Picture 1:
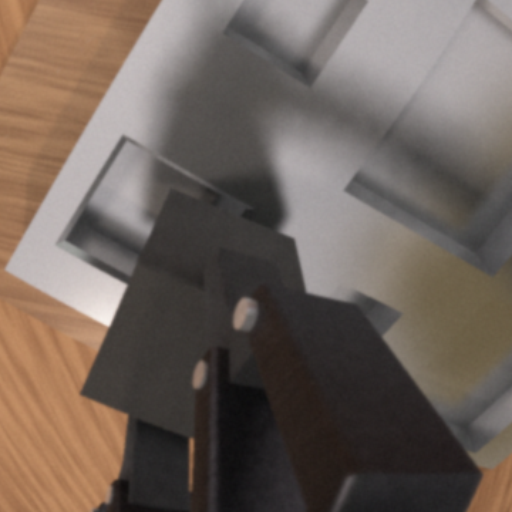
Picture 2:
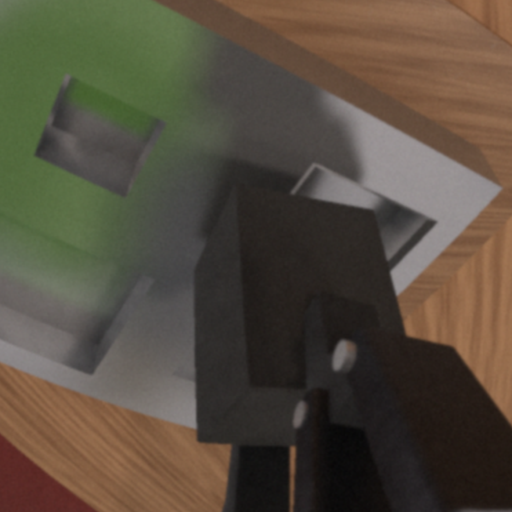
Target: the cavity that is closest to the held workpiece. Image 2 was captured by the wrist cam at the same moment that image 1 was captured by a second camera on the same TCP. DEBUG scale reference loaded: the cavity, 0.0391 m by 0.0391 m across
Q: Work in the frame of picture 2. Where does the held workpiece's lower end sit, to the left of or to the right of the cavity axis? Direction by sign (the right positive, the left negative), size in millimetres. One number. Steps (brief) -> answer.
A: Leading end at (279, 239), cavity at (335, 245)
Gap along the axis ≈ 6.2 mm
Pushed straight in, it lands at (279, 224)
Its miss has a component of 53.8 px to the left
Scale that way ≈ 3.56 px/mm
Offset = 53.8 / 3.56 = 15.1 mm
Final answer: -15.1
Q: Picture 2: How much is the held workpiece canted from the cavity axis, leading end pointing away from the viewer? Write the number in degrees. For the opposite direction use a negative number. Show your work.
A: If it were straight, the held workpiece would be seen about 43° from end-on
It's seen about 54° from end-on
Its rear end leans 54 - 43 = 11° away from the viewer, so its leading end points toward the viewer
Final answer: -11
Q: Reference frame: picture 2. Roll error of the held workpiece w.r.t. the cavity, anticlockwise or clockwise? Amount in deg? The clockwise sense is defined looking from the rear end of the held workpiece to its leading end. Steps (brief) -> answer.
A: Across its leading end, its midline runs from (215, 228) to (339, 248)
Matched to the cavity, that would run from (219, 221) to (333, 254)
So it's rolled about 10° anticlockwise
Final answer: Anticlockwise, 10 deg
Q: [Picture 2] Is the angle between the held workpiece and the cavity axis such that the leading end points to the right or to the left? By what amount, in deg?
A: Left, 2 deg
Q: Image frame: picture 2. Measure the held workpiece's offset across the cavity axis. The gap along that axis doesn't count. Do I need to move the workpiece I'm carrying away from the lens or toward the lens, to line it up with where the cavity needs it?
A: I need to move it away from the lens.
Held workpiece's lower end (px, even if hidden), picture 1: (207, 268)
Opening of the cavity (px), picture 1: (151, 229)
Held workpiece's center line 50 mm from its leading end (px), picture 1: (191, 365)
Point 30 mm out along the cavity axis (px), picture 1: (139, 291)
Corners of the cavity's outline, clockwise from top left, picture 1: (125, 143), (246, 211), (175, 303), (63, 243)
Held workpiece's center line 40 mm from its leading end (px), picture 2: (296, 378)
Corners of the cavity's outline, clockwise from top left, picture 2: (316, 171), (429, 223), (350, 304), (242, 264)
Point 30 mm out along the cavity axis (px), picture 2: (348, 327)
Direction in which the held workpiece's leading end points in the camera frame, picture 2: [-0.10, -0.65, 0.75]
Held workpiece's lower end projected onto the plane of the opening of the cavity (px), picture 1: (207, 257)
